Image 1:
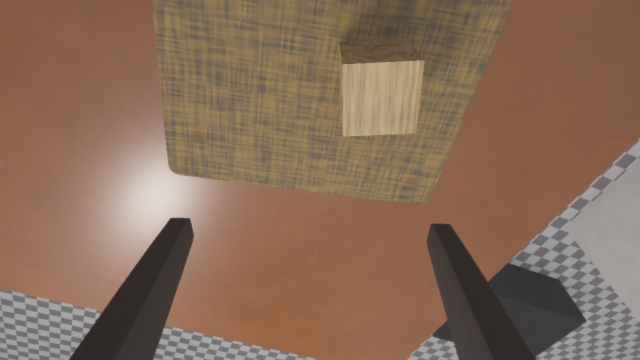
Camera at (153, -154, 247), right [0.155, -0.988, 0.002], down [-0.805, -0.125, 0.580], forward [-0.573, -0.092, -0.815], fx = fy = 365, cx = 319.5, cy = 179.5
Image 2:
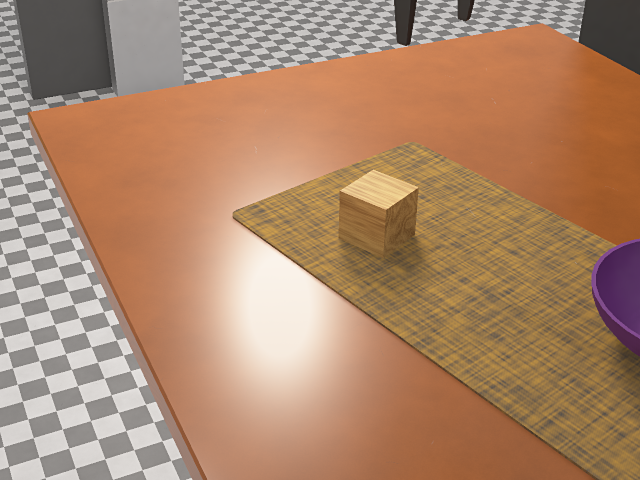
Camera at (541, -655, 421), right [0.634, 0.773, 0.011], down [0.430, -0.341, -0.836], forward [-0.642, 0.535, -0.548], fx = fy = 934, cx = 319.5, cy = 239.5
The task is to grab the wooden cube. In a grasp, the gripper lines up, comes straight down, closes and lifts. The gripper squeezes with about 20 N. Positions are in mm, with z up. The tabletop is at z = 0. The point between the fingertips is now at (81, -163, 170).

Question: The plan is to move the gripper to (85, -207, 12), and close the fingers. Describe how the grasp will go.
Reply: It's held firmly, and lifts cleanly.

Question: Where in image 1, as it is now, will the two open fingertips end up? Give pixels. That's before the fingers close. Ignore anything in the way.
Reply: (329, 62) and (434, 65)

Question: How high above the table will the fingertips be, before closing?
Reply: 12 mm
